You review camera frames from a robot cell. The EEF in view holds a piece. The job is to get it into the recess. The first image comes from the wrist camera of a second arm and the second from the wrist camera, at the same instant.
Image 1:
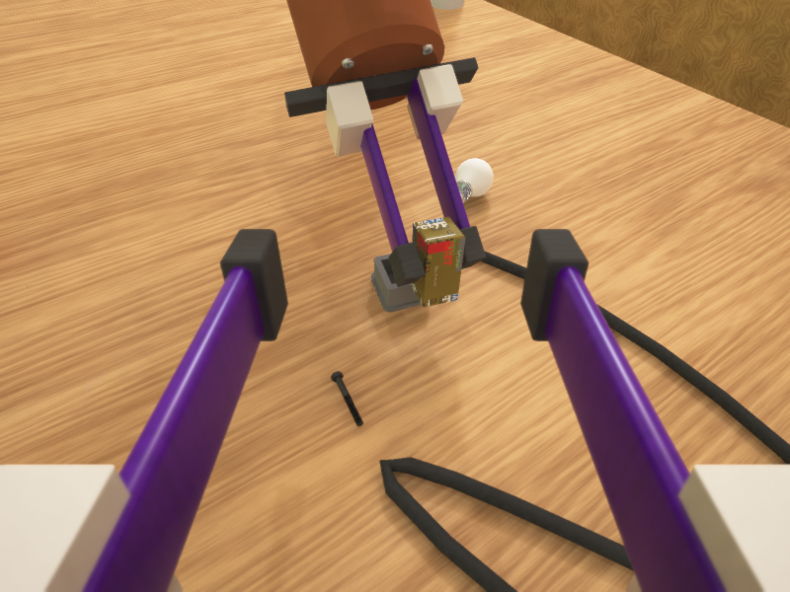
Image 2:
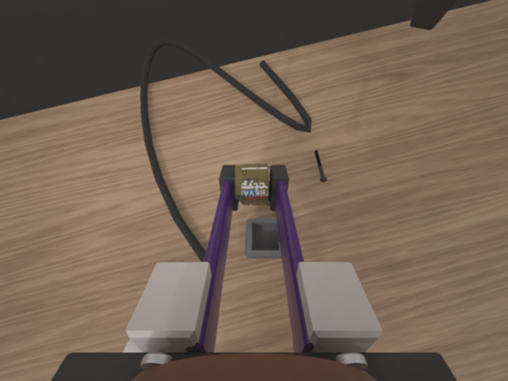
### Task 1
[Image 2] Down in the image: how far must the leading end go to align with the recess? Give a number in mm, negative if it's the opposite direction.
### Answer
+27.4

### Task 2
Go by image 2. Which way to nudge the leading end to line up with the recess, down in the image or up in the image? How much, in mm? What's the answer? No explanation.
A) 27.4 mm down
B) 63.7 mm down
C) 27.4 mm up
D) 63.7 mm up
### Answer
A

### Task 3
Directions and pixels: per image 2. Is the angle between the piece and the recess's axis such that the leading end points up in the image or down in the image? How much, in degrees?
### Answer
6° up

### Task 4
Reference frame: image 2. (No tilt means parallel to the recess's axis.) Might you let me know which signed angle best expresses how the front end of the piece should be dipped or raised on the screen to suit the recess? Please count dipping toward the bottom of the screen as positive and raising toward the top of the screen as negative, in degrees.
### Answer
+6°

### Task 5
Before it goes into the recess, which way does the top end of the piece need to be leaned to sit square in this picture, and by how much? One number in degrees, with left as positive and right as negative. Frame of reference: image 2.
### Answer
-2°

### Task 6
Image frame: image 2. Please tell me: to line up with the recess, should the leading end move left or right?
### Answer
Right

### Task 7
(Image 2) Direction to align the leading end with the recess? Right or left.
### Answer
Right
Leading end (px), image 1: (433, 293)
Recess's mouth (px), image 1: (403, 268)
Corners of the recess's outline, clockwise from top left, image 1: (380, 260), (413, 252), (426, 276), (391, 284)
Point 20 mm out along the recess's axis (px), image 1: (403, 237)
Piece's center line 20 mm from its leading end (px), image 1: (436, 258)
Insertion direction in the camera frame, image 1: [-0.02, 0.68, 0.73]
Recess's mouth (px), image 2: (265, 236)
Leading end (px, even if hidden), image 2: (256, 193)
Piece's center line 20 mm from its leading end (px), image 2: (253, 186)
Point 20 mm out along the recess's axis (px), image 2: (265, 232)
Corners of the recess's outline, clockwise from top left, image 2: (251, 222), (278, 222), (279, 250), (251, 250)
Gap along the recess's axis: 7.3 mm
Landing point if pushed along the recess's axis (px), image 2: (257, 196)
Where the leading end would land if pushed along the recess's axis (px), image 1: (432, 303)
